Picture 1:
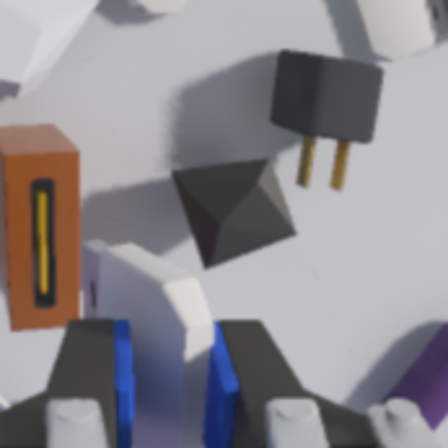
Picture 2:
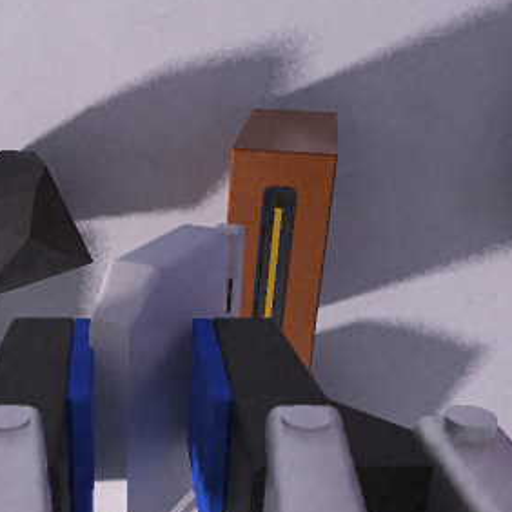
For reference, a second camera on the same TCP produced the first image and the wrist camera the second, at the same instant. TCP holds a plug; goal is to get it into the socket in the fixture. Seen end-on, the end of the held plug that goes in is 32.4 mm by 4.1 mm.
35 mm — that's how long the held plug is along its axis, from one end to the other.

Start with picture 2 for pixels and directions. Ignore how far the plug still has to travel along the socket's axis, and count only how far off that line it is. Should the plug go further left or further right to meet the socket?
right
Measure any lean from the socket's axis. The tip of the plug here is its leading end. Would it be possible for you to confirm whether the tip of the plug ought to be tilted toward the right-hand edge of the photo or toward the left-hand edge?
It ought to be tilted toward the left-hand edge.
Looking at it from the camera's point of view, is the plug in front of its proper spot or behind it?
front
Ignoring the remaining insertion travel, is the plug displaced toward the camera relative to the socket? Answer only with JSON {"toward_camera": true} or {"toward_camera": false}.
{"toward_camera": true}
